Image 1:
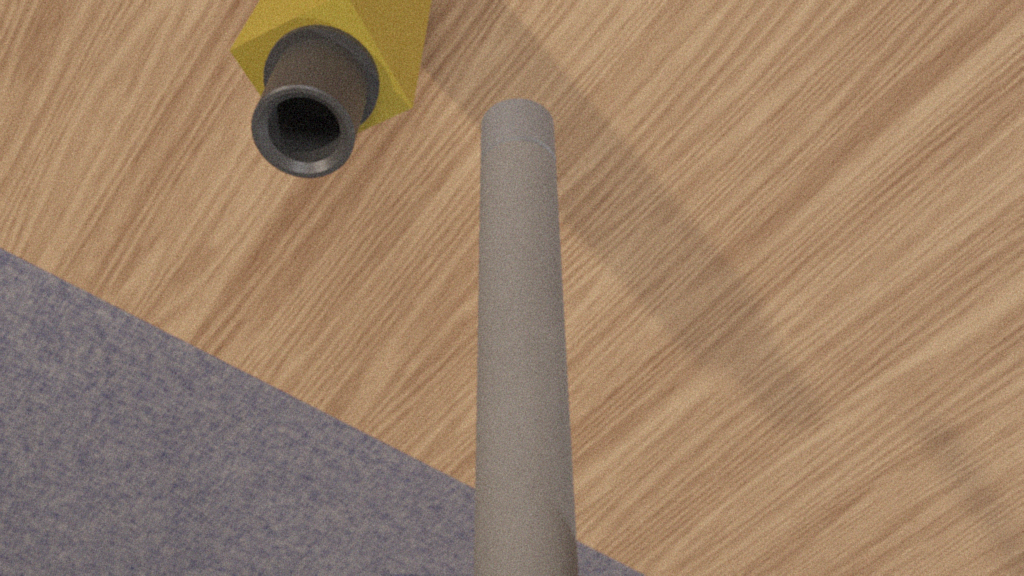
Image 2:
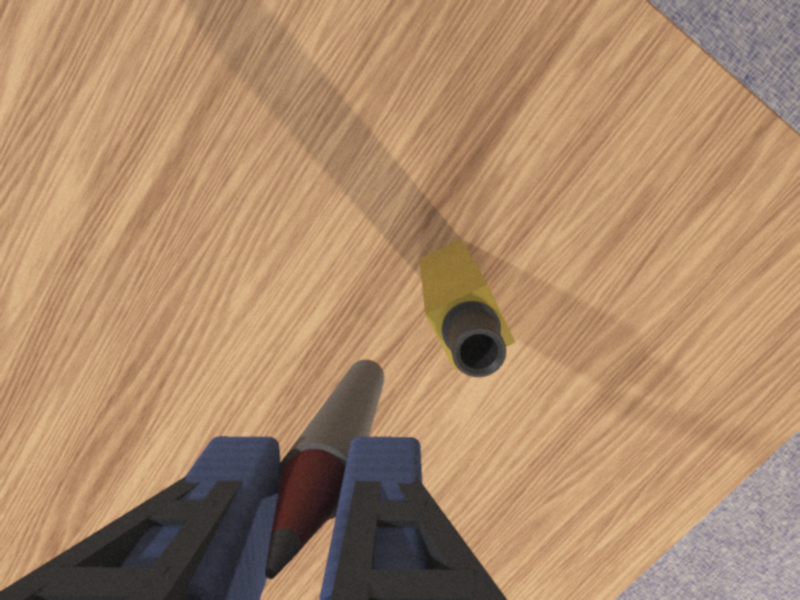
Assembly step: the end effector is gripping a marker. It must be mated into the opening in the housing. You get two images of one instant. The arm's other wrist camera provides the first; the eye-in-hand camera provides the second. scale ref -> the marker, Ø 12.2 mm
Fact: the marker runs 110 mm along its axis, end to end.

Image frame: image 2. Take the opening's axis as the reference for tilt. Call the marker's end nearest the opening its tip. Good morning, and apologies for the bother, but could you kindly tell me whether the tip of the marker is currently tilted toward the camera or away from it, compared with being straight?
Away

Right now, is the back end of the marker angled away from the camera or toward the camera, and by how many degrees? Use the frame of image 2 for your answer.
Toward the camera, 15 degrees

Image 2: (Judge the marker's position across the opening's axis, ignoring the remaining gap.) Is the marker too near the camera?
No

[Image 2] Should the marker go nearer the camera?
Yes

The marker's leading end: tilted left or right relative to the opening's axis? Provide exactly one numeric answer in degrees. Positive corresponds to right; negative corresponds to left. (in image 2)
-1
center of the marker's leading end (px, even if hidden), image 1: (517, 122)
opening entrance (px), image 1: (302, 134)
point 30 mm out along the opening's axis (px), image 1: (269, 224)
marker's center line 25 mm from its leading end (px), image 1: (519, 233)
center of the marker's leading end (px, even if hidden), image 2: (366, 377)
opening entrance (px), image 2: (479, 353)
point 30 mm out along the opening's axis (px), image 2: (494, 396)
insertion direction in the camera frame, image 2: [0.02, -0.29, 0.96]
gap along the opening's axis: 0.62 cm
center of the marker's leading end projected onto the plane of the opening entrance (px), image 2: (367, 369)
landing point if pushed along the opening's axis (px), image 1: (516, 106)

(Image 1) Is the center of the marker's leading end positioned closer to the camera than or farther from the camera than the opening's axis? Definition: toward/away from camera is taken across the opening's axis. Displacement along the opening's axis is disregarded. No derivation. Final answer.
closer

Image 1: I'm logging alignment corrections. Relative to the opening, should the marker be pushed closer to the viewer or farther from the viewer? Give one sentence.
It should be pushed farther from the viewer.

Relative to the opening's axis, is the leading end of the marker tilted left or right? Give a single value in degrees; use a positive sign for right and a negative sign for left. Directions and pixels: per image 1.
-3

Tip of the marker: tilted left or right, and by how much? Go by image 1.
Left by 3°
